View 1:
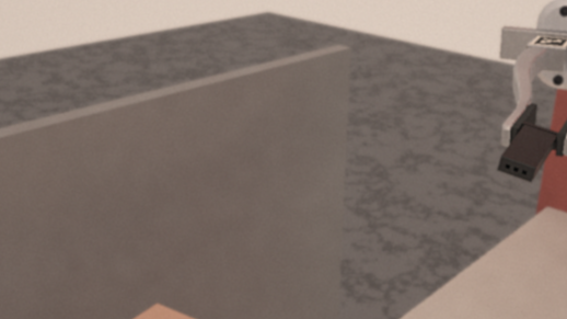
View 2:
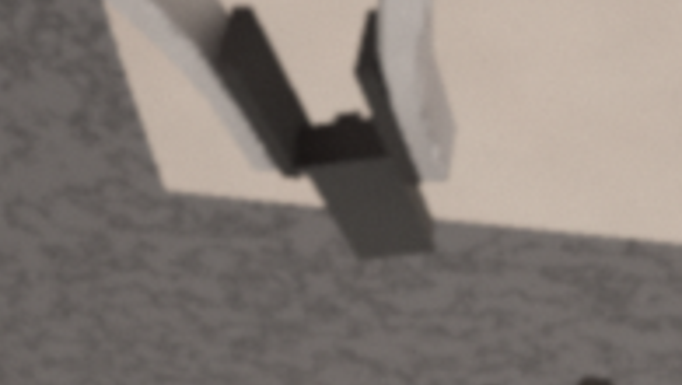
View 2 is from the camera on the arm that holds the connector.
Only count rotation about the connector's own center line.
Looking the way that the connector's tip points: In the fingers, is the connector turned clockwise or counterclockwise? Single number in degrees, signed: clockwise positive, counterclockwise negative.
-11
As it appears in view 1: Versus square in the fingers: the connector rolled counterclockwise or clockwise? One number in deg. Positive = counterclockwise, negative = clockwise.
-11
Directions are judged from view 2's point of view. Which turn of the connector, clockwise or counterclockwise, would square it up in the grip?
Clockwise
